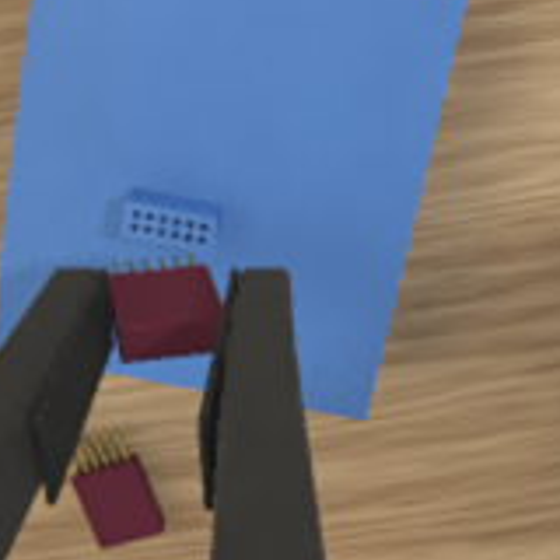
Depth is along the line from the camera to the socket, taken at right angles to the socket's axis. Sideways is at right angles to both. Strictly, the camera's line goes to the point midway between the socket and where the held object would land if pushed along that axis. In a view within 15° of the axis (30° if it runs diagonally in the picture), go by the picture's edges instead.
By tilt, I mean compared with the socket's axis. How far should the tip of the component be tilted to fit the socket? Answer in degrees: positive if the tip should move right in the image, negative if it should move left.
+15°
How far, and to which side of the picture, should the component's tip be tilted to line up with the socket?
15° to the right
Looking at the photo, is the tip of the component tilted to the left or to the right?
To the left.
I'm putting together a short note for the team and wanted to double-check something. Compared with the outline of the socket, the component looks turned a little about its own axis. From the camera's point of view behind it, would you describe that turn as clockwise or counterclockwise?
Counterclockwise
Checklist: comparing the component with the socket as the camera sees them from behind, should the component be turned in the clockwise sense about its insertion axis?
Yes
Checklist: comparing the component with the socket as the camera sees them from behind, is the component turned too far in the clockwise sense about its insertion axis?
No
